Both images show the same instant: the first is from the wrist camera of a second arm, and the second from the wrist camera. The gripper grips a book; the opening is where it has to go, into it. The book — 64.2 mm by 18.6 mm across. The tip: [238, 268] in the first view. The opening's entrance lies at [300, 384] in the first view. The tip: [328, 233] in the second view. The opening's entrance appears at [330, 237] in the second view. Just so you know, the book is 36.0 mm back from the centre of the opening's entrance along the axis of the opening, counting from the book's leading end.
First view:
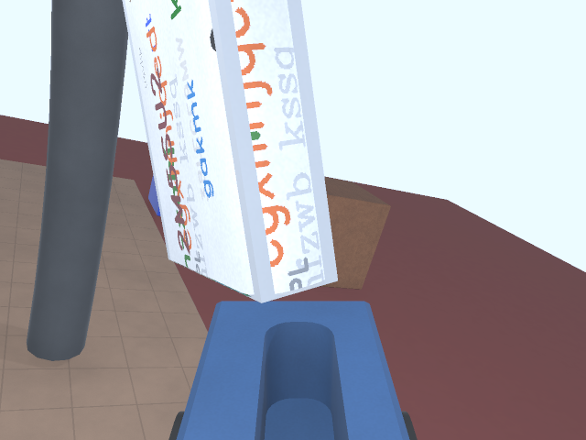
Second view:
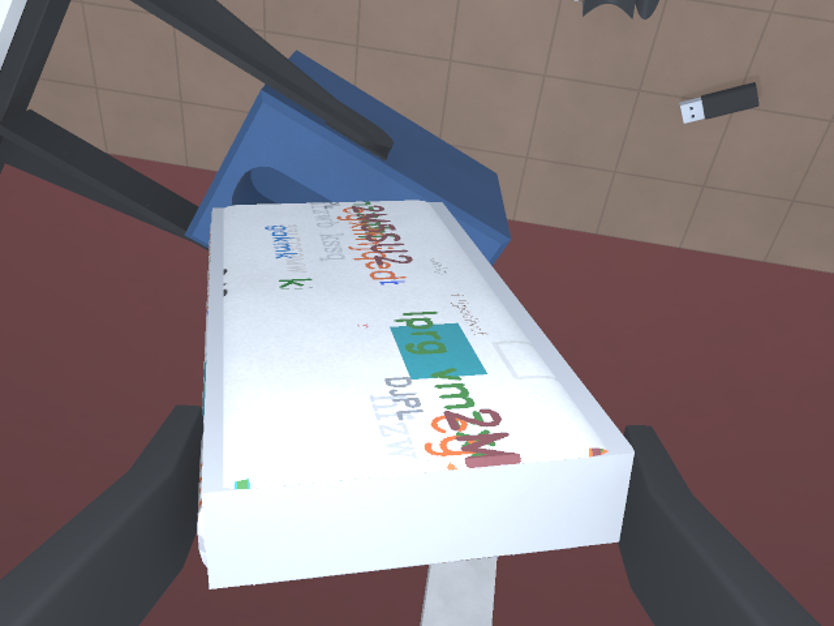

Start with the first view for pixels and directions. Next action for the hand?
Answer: Swing the book's tail end 8° right and 11° toward the camera, pivoting on its tip. Twist it 29° clockwise, as seen from its tail end. Move the book 15.4 mm right and 3.6 mm away from the camera. Then push it straight in.
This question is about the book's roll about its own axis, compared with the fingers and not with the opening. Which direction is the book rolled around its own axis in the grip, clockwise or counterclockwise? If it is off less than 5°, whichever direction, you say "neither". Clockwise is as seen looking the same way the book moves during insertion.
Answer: neither
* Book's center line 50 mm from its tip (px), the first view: [203, 54]
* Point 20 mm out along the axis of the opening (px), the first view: [300, 318]
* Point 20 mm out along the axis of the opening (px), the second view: [323, 261]
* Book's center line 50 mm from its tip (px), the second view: [353, 306]
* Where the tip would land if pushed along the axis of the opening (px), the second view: [341, 192]
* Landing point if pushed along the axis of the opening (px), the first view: [242, 394]
